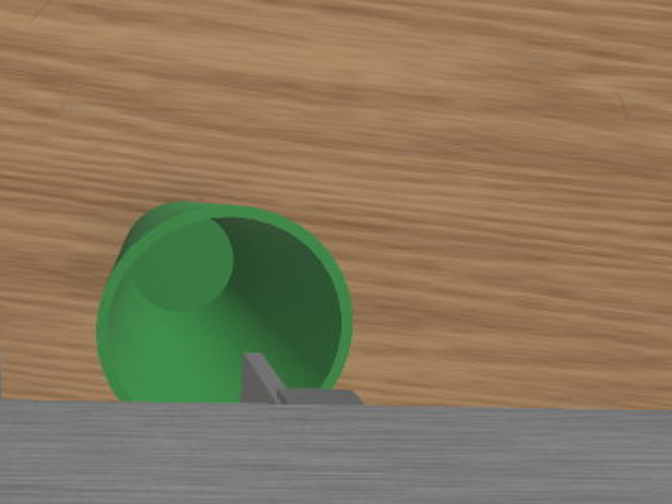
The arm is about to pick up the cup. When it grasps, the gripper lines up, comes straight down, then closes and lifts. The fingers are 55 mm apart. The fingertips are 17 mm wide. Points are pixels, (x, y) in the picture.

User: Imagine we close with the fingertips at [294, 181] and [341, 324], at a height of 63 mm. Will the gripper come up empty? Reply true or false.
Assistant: true
